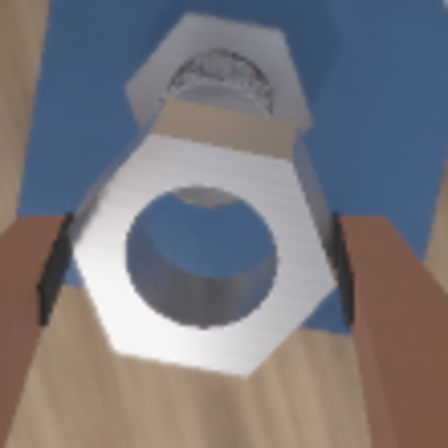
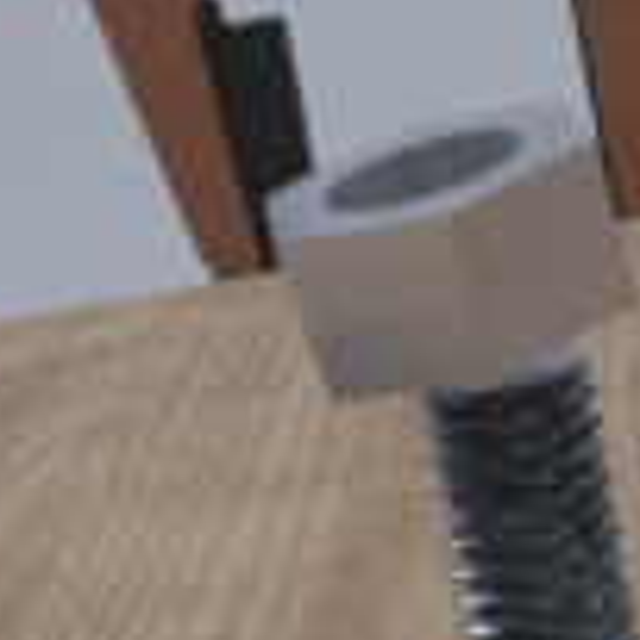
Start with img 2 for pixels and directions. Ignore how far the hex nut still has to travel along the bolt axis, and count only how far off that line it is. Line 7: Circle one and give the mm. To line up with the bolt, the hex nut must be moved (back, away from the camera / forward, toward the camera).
Back, away from the camera, 9.1 mm
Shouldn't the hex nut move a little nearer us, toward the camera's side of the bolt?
No
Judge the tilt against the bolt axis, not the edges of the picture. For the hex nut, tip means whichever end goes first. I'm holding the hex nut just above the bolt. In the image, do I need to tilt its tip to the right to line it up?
No
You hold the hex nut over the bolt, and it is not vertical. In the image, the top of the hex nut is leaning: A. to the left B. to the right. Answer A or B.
A
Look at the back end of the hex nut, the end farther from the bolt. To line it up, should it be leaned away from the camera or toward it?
Away
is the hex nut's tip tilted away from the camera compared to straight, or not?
yes
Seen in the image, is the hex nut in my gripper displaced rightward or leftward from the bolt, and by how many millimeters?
Leftward, 2.1 mm
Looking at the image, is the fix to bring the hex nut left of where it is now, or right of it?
The fix is to bring it right.
